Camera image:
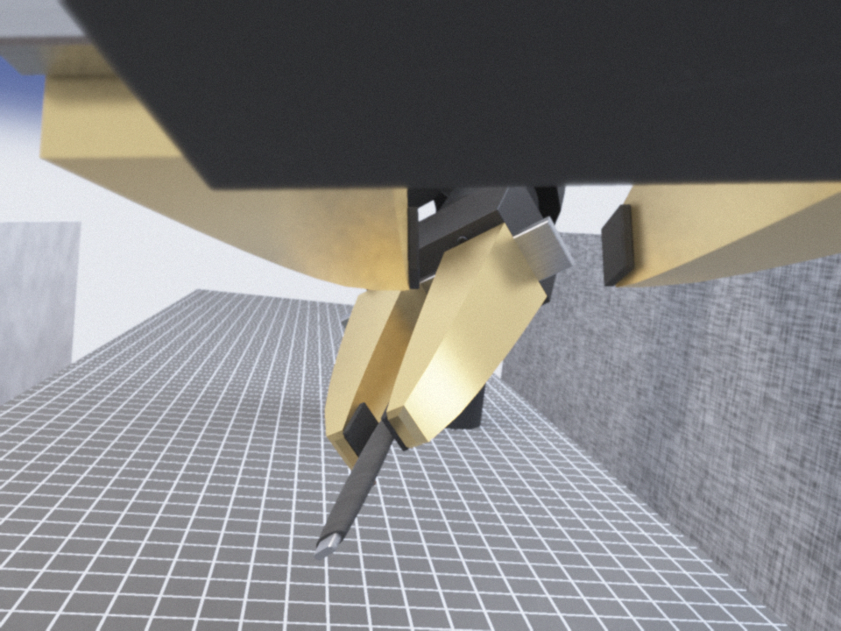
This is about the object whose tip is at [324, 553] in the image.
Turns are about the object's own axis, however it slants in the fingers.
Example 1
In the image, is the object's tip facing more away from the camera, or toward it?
Toward
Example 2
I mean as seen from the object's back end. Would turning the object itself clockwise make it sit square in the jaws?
No
